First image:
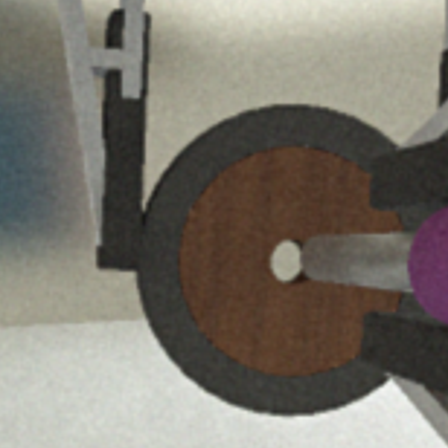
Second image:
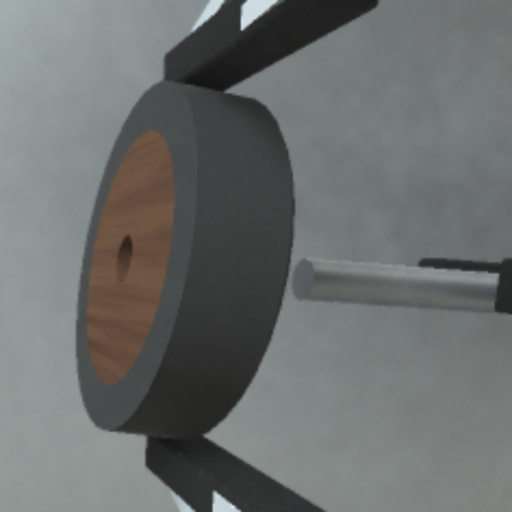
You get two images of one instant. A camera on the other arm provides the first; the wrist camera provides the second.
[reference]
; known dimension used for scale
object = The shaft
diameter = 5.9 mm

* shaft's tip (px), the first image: [321, 258]
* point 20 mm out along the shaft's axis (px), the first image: [284, 256]

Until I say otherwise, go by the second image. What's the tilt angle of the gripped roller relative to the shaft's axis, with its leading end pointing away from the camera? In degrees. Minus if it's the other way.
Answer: 0.4
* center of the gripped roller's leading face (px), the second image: [204, 272]
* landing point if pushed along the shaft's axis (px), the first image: [321, 263]
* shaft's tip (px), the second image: [302, 279]
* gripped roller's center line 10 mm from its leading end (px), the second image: [135, 261]
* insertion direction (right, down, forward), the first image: [0.15, 0.06, -0.99]

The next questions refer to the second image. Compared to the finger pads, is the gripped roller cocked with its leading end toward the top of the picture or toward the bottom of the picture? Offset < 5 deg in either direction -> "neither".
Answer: down
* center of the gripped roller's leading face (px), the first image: [294, 262]
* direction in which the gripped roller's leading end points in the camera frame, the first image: [0.07, 0.06, -1.00]
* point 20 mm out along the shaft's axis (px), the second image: [166, 269]

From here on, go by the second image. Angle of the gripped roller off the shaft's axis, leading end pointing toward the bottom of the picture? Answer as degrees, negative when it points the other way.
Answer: 4.8
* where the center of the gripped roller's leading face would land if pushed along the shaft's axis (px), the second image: [300, 279]
